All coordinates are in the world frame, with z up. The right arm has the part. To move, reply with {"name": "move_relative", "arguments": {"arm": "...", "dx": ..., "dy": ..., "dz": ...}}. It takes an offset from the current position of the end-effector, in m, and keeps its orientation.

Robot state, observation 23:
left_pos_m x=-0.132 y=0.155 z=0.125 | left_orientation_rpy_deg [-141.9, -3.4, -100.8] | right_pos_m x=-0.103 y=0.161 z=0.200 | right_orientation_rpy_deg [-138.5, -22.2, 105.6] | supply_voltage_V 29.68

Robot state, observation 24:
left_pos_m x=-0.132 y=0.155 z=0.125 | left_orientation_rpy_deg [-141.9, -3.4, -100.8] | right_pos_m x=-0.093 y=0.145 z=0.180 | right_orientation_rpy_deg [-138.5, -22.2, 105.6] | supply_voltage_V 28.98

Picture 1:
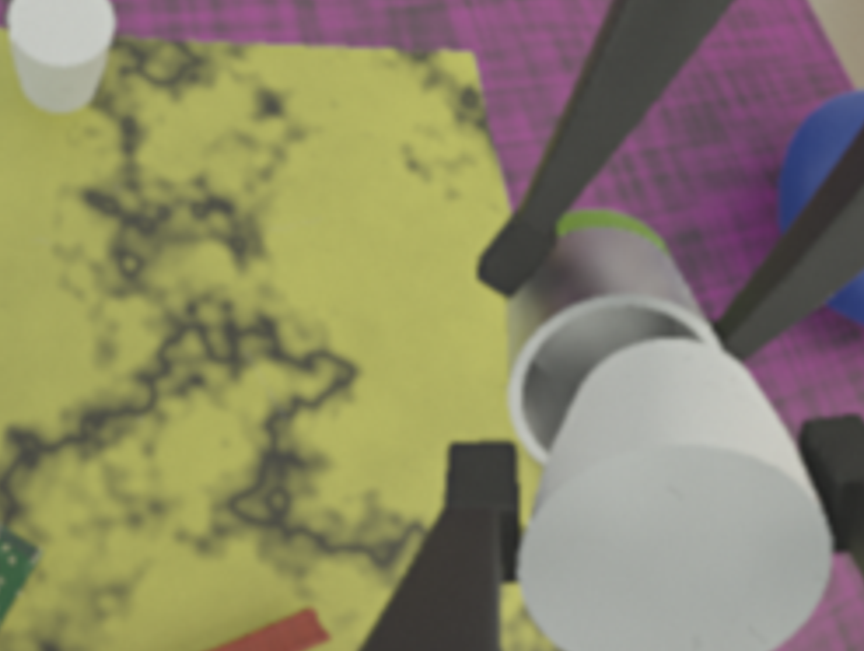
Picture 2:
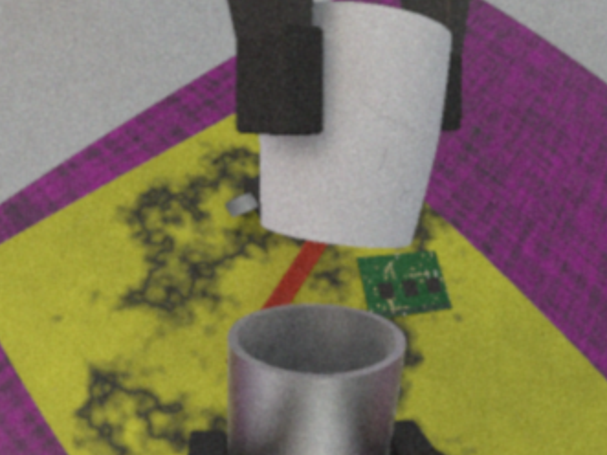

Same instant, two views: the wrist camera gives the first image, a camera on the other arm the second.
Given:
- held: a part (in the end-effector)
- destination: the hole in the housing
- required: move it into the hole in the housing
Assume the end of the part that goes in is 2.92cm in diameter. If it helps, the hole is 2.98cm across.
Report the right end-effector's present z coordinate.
0.180 m
